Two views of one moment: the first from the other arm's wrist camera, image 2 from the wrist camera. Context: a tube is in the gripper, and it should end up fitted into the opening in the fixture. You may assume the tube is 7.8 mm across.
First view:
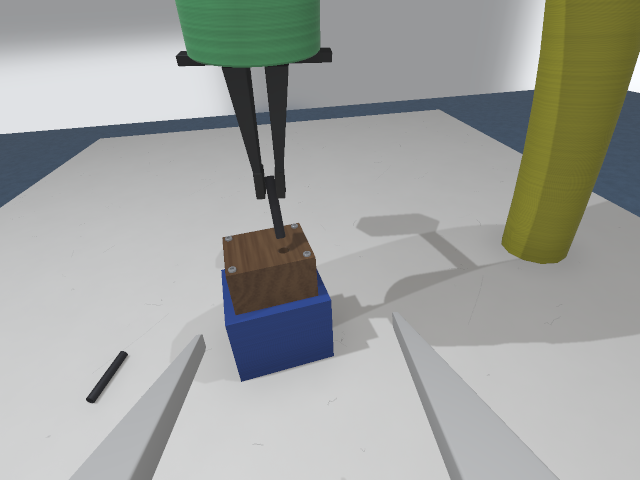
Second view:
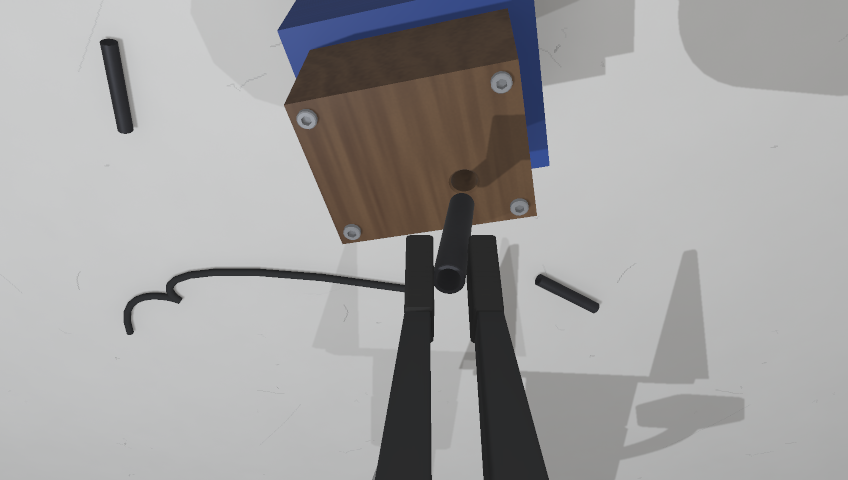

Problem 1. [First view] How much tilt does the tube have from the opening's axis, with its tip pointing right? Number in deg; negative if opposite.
+3
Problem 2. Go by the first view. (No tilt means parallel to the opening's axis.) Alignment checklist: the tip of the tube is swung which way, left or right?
right
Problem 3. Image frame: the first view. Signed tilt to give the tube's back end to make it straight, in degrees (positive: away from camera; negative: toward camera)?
-17°
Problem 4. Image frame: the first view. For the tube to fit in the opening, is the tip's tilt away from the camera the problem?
No
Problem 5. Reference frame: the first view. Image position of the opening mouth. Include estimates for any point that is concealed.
[283, 249]
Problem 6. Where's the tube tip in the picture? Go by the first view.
[280, 237]
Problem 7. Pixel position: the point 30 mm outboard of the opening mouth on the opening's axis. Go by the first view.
[279, 218]
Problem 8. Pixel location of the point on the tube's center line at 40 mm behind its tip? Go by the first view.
[271, 187]
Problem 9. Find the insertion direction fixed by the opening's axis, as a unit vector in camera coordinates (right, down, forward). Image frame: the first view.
[0.06, 0.84, 0.54]
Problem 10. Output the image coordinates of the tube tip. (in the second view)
[461, 204]
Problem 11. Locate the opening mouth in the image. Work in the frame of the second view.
[464, 181]
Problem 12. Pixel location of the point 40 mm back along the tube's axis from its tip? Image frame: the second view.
[451, 262]
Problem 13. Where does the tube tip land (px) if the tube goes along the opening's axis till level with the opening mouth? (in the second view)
[461, 181]
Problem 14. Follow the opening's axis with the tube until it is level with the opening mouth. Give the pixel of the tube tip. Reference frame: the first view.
[282, 249]
